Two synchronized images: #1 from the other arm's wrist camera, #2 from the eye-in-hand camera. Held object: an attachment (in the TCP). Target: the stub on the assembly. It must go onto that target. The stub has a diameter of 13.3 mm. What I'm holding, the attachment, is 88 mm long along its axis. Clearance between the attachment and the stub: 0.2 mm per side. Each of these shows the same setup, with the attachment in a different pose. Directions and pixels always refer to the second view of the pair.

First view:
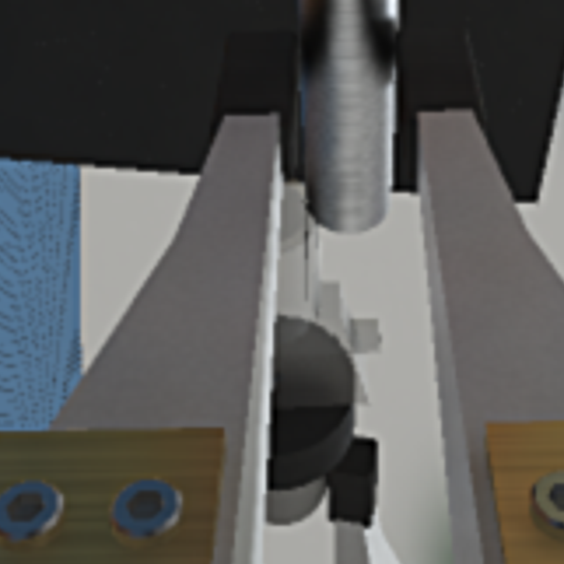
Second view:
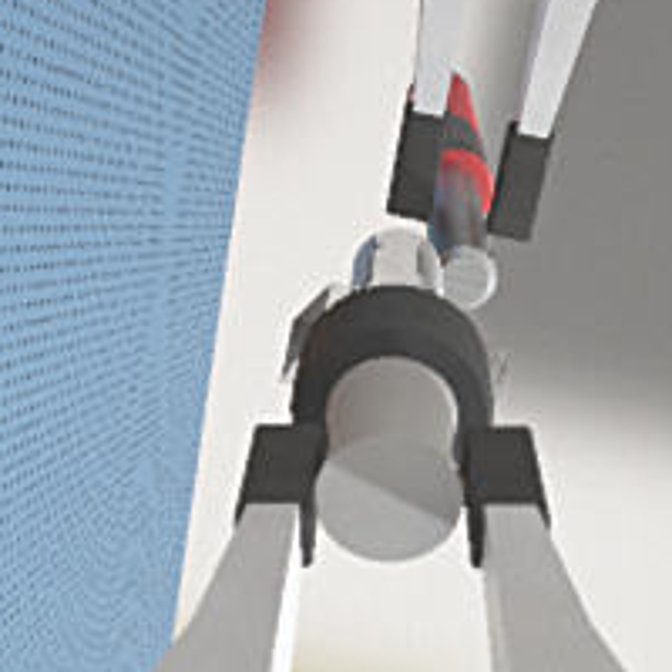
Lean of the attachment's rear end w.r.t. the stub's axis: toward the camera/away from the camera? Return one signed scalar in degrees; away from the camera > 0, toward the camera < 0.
-1
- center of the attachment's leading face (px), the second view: (396, 272)
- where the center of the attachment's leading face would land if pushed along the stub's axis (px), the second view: (396, 270)

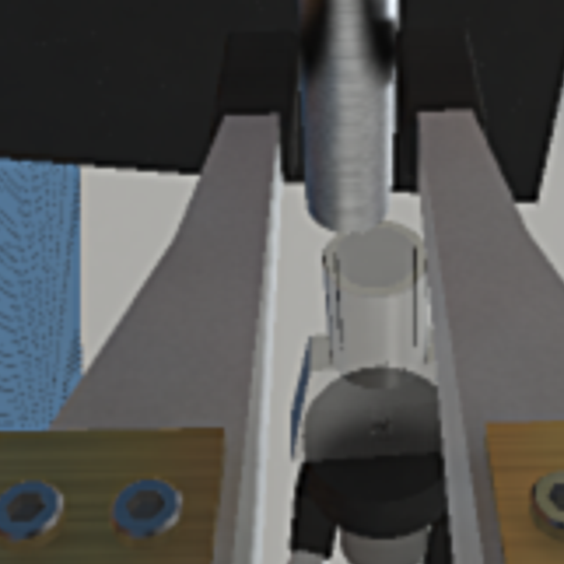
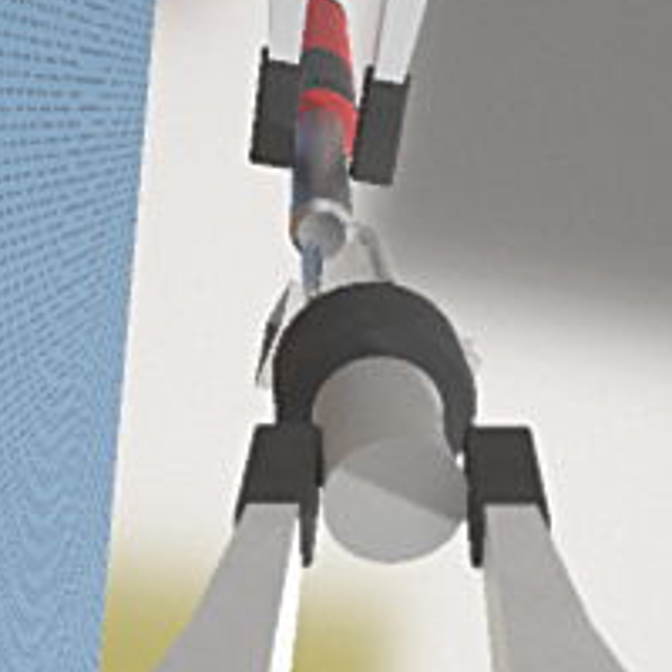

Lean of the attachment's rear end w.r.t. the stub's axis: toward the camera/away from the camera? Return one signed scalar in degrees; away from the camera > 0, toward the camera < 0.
-5
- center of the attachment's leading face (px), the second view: (345, 265)
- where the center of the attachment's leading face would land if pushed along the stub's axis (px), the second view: (343, 238)

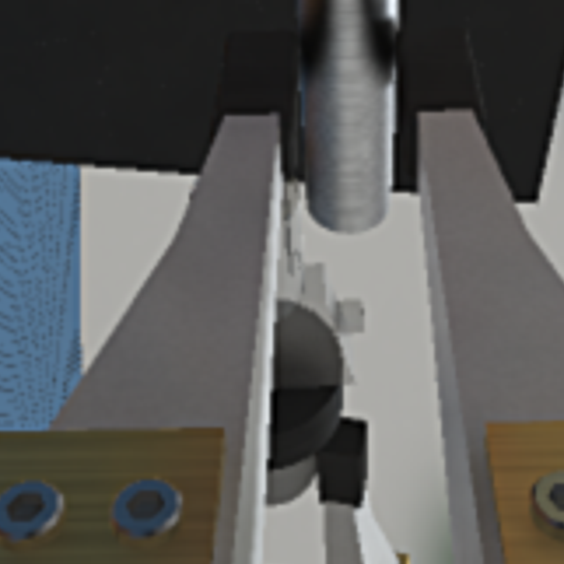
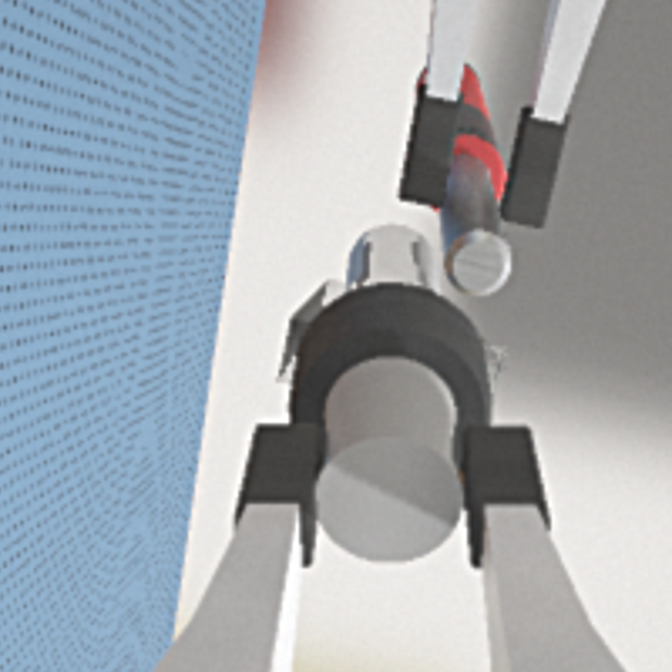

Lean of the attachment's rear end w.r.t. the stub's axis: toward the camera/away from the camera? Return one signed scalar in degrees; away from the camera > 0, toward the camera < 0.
0
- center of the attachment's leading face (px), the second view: (392, 268)
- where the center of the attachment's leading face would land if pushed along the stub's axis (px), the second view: (392, 267)

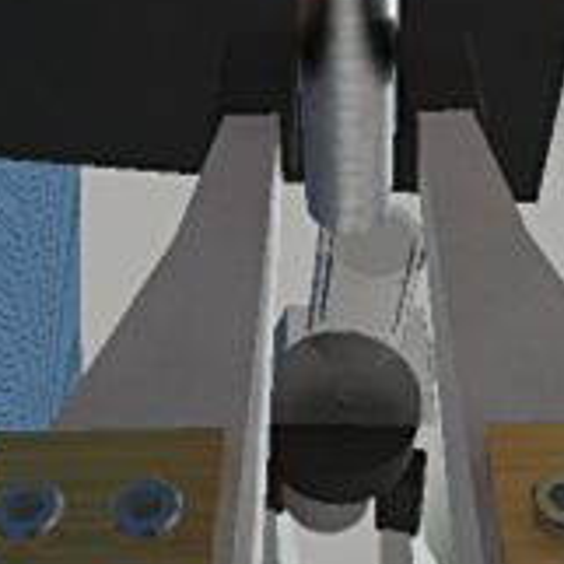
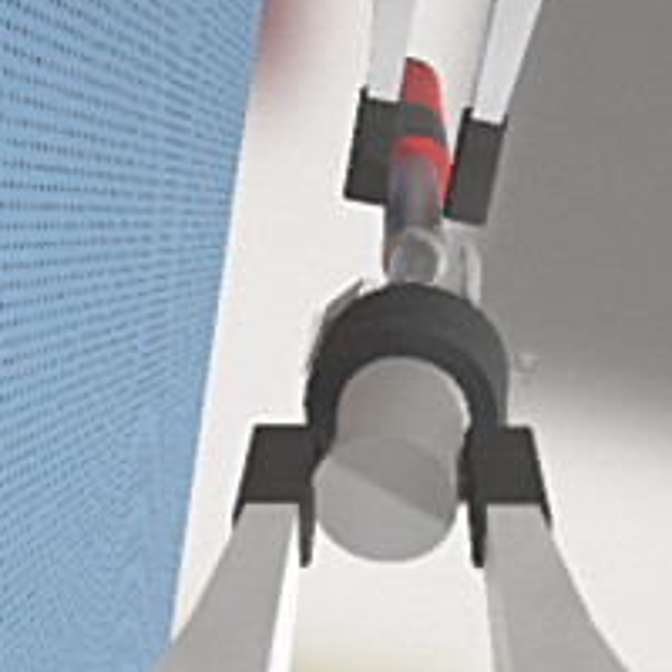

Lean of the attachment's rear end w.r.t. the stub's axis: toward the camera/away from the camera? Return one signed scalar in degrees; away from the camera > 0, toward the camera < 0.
-1
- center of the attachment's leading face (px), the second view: (436, 269)
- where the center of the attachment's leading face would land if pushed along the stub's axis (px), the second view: (435, 258)

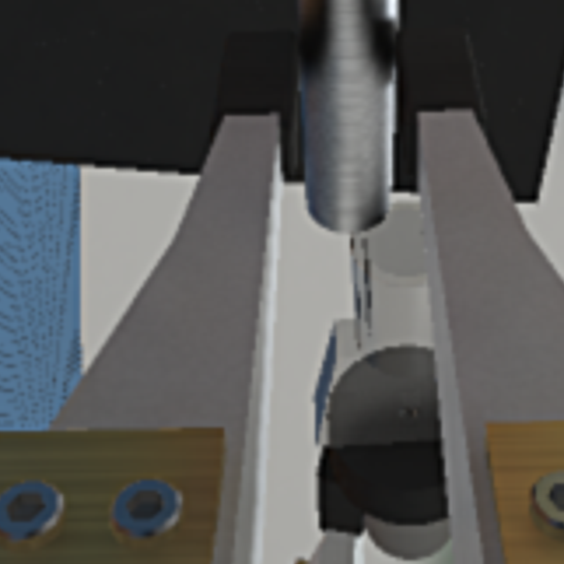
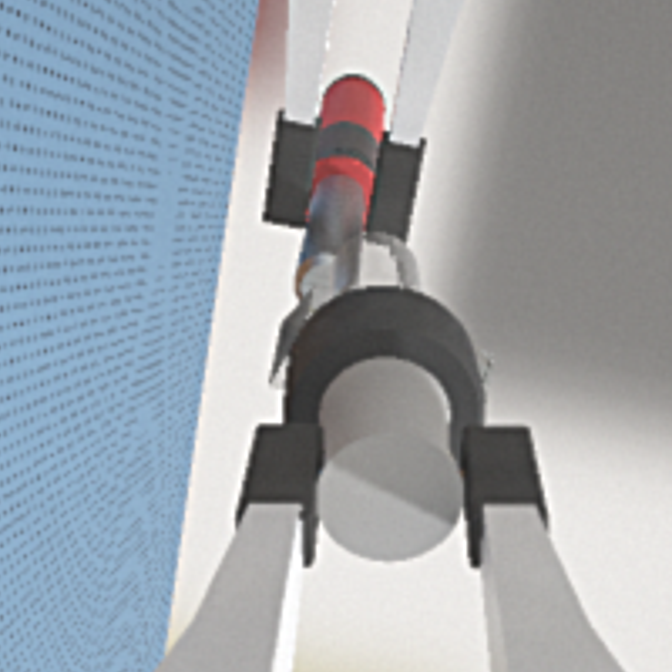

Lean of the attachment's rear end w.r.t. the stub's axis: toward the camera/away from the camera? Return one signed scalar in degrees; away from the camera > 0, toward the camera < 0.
-2
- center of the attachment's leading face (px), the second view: (374, 276)
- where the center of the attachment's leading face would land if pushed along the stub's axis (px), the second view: (374, 272)

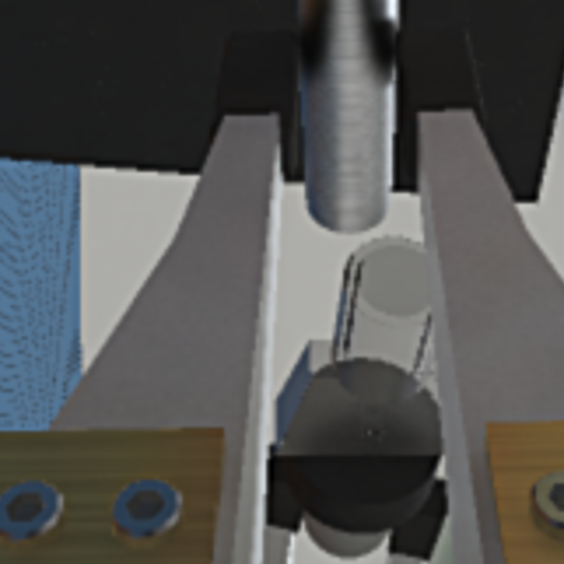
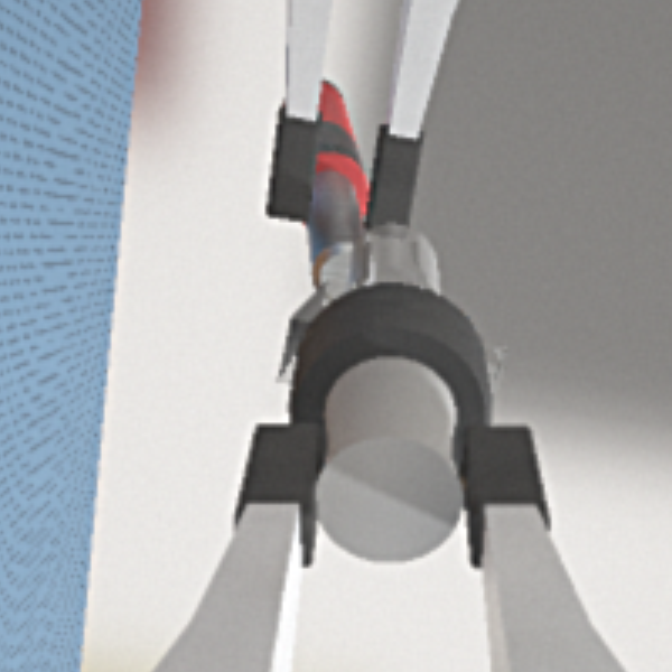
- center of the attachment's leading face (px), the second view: (392, 268)
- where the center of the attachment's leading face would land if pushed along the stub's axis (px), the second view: (387, 252)
